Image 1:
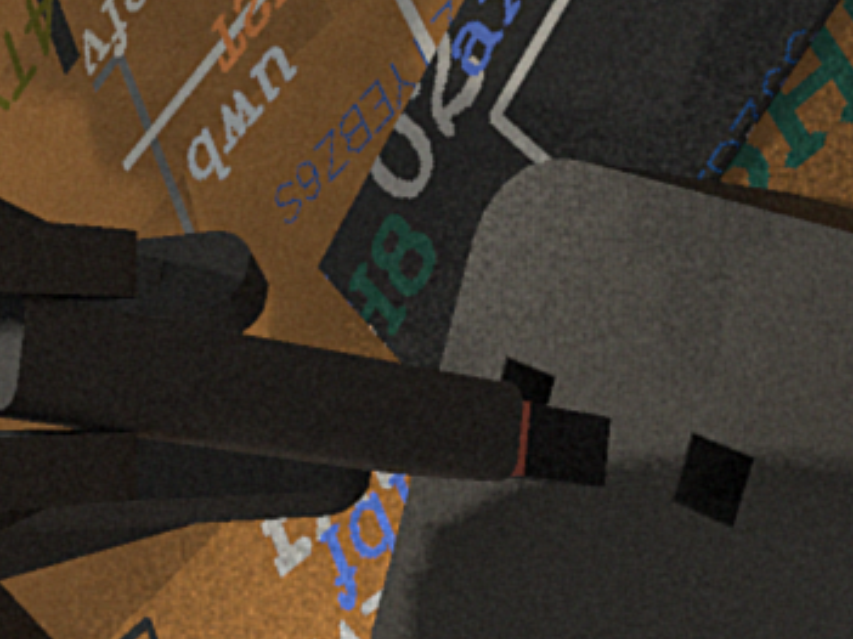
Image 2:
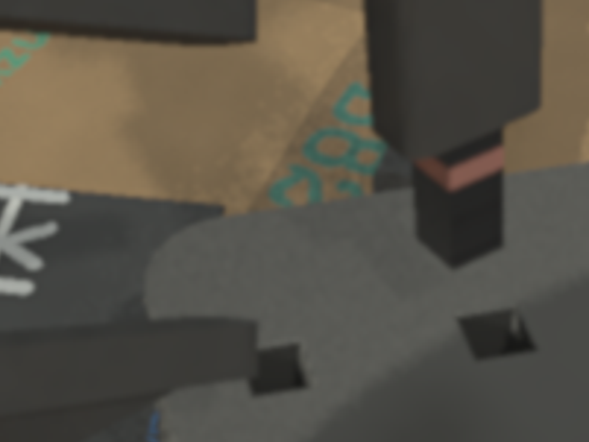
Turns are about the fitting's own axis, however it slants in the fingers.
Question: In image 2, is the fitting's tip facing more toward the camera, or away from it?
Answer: away
